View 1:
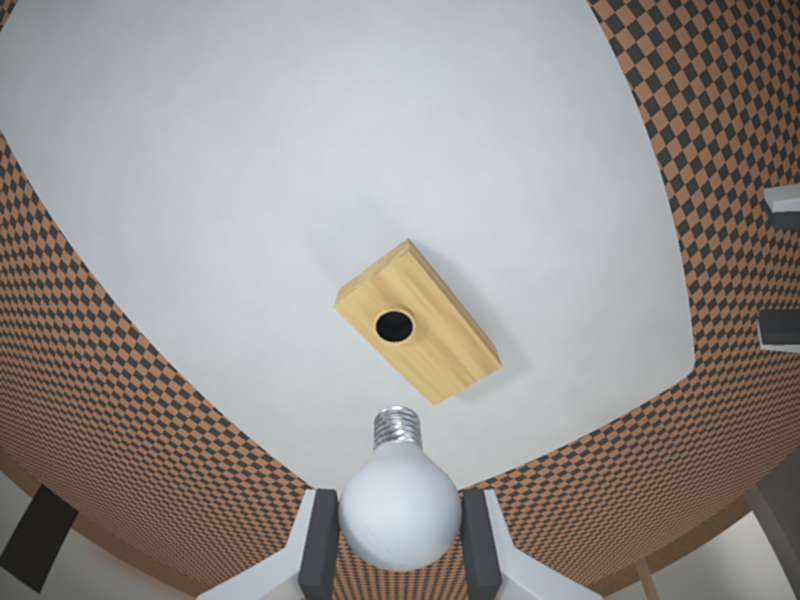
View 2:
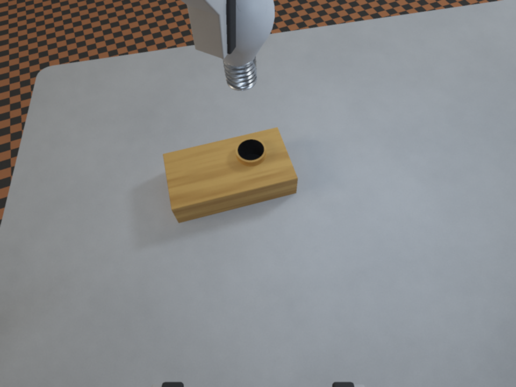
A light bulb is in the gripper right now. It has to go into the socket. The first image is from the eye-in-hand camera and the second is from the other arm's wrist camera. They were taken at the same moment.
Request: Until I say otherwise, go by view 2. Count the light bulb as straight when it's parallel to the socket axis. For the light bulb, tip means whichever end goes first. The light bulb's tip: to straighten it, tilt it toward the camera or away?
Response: Toward, by 2°.
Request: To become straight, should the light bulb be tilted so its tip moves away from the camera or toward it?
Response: It should be tilted so its tip moves toward the camera.
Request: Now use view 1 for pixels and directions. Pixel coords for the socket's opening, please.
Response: [394, 327]
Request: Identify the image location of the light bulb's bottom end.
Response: [397, 420]
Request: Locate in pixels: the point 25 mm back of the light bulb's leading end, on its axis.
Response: [398, 477]
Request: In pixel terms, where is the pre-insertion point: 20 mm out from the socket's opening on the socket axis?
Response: [393, 351]
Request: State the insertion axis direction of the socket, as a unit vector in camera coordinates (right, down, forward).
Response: [0.00, -0.48, 0.88]
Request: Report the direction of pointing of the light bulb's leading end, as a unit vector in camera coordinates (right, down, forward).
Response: [-0.03, -0.48, 0.88]
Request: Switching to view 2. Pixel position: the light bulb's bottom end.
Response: [241, 80]
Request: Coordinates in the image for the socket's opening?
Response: [250, 149]
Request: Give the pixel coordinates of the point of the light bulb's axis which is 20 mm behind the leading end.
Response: [238, 48]
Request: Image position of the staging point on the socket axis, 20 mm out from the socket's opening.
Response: [249, 130]
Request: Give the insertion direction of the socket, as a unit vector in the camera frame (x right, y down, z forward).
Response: [0.04, 0.51, 0.86]
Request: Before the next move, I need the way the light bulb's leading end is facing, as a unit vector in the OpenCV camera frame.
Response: [0.05, 0.49, 0.87]
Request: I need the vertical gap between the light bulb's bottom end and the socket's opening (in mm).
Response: 61.7
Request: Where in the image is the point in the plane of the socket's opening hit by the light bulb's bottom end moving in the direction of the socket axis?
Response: [249, 151]
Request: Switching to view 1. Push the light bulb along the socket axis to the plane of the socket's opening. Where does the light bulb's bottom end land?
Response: [397, 328]
